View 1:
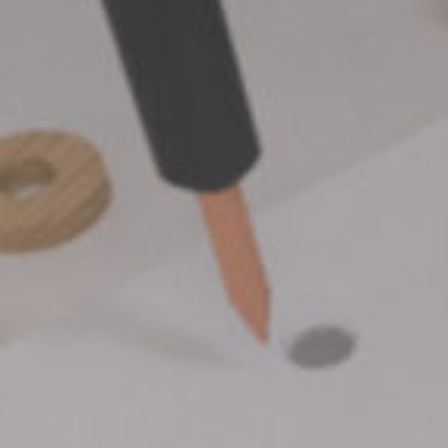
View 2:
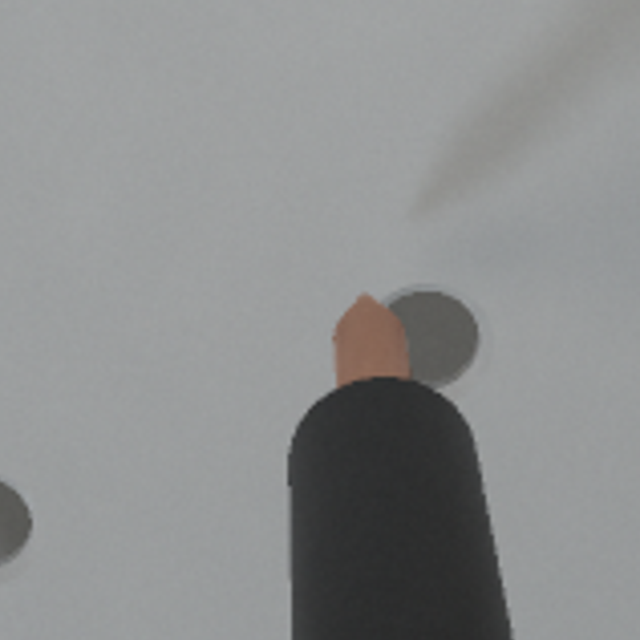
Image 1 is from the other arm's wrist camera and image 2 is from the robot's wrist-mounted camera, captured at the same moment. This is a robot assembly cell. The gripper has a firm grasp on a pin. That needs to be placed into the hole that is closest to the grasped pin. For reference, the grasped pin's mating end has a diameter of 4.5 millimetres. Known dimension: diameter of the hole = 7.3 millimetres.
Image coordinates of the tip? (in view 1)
[264, 342]
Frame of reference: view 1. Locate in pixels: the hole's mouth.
[319, 340]
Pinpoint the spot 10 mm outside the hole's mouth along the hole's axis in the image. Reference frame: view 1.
[302, 271]
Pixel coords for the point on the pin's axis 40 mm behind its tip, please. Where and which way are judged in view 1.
[165, 14]
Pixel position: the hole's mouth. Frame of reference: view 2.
[426, 346]
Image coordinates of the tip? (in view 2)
[364, 297]
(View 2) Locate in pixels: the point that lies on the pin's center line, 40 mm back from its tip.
[398, 607]
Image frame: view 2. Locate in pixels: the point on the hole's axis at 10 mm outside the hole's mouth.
[436, 410]
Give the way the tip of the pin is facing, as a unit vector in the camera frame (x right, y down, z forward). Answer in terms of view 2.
[-0.01, -0.34, 0.94]
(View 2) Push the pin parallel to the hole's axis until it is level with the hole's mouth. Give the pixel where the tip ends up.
[362, 267]
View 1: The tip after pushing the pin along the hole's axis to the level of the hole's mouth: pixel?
[274, 378]
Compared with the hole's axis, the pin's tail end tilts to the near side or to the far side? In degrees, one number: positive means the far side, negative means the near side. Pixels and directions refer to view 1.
0.3
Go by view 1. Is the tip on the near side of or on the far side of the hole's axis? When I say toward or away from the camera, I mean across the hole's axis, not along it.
Near side
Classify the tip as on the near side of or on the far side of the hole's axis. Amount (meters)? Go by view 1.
Near side, 0.0043 m
